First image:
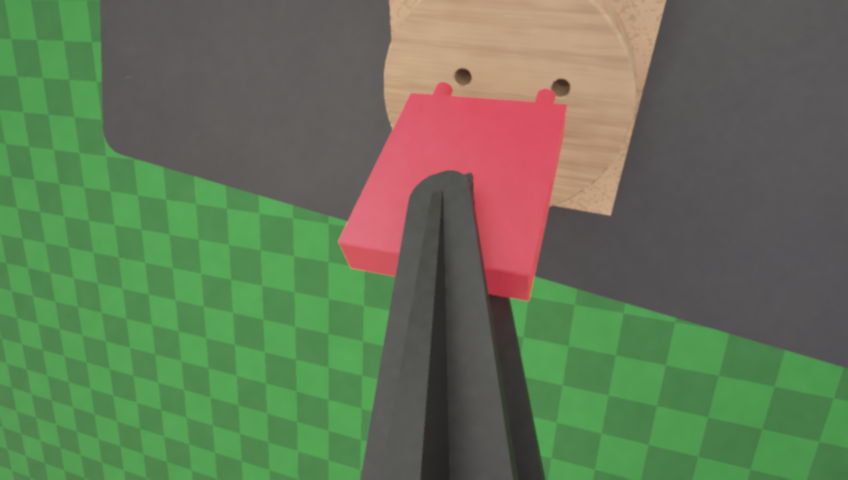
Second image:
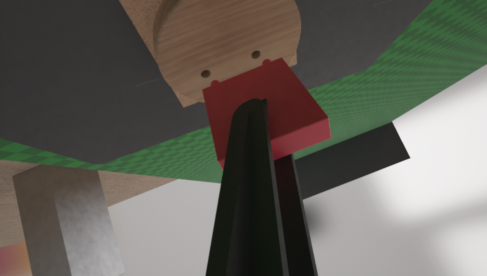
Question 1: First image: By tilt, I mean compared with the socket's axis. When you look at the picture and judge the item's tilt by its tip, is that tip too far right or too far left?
The tip is too far left.
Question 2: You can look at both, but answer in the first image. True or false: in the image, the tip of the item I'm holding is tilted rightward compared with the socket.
False
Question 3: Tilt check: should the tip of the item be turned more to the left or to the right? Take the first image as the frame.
right
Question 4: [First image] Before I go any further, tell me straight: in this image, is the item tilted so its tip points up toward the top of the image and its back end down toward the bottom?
Yes
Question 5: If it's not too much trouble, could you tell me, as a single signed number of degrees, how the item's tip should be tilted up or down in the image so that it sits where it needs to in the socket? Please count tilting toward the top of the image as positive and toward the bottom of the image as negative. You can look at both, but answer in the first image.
-17°
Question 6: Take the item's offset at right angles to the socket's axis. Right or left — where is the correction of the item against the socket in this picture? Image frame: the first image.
Right
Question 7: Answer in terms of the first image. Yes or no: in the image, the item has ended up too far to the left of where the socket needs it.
Yes
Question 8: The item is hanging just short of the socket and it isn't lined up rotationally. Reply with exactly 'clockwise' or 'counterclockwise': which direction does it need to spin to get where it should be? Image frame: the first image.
clockwise
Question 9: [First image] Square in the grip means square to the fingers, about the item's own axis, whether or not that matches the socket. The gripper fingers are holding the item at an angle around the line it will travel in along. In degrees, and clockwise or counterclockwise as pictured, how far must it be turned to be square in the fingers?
16 degrees, counterclockwise
